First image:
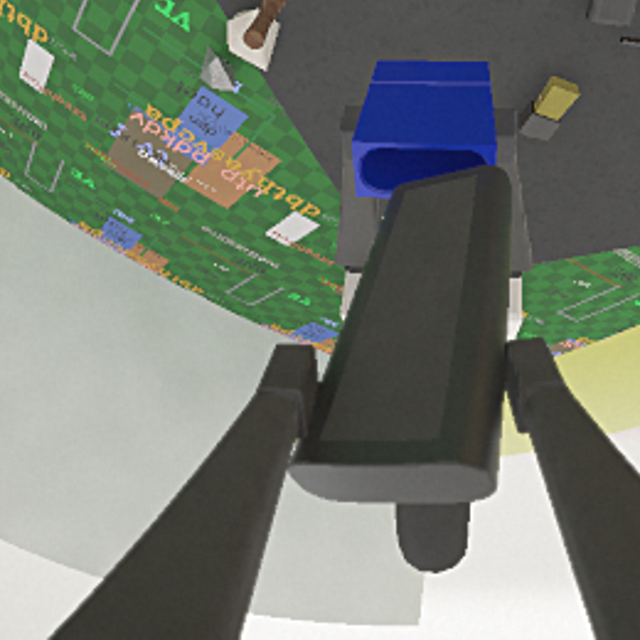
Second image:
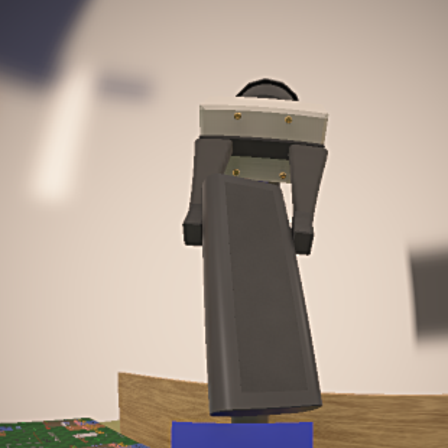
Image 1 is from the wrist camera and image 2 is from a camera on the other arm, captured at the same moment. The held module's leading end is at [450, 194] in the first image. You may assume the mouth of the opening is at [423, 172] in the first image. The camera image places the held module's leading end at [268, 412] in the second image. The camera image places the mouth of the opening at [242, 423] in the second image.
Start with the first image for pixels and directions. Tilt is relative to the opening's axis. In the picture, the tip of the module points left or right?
right
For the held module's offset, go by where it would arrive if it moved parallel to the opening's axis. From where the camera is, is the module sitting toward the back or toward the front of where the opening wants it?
back
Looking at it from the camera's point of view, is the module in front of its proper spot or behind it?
behind
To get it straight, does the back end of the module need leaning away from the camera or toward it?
Away from the camera
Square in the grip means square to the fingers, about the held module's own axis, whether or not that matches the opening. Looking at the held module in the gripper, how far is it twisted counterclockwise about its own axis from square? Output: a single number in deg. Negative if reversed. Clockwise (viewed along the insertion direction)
19
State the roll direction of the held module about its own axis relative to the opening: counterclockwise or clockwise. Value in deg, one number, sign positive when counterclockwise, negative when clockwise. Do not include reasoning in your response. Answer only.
20
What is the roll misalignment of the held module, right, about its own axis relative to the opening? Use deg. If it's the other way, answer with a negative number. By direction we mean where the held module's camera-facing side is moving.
-20
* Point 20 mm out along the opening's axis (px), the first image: [419, 217]
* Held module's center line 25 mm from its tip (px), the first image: [440, 247]
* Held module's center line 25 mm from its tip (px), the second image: [259, 336]
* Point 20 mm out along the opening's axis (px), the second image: [242, 362]
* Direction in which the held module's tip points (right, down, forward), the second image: [0.09, 0.89, -0.45]
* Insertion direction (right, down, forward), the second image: [0.00, 0.93, -0.36]
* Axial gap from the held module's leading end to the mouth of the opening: 3 mm
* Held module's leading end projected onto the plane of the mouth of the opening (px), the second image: [268, 423]
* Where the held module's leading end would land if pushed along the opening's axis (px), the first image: [451, 187]
